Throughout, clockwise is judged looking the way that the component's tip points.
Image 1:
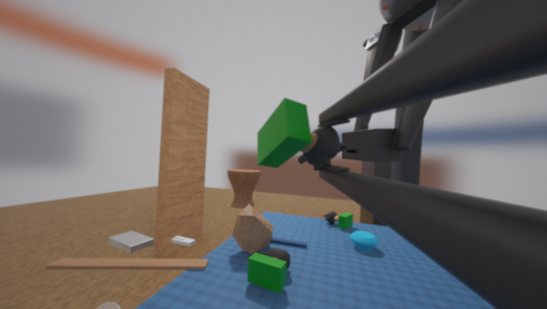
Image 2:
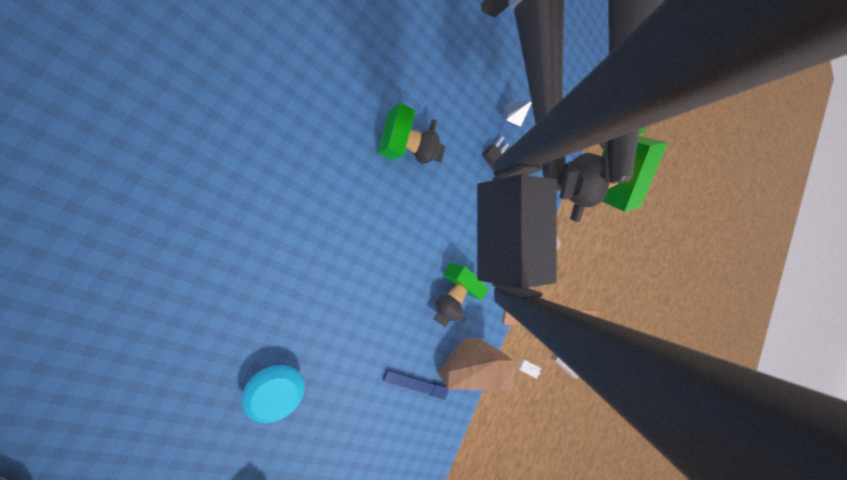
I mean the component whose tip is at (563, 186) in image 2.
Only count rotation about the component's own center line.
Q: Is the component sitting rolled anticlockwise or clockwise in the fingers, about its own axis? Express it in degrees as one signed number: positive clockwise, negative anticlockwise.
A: -26.5
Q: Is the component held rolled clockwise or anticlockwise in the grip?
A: Anticlockwise
